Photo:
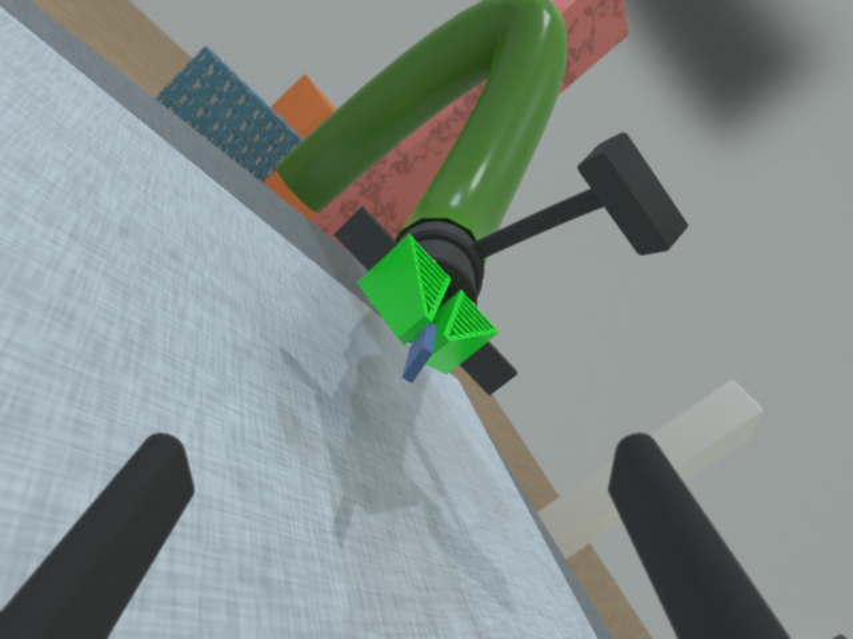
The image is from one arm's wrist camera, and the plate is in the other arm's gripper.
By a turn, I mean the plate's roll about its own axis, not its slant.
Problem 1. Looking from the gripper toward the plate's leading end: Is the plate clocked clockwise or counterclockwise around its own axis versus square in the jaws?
Clockwise
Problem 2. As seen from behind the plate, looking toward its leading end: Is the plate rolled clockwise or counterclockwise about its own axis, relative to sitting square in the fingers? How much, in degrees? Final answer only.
15° clockwise
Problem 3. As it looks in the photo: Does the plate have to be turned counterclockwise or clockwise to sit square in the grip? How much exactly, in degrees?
15° clockwise
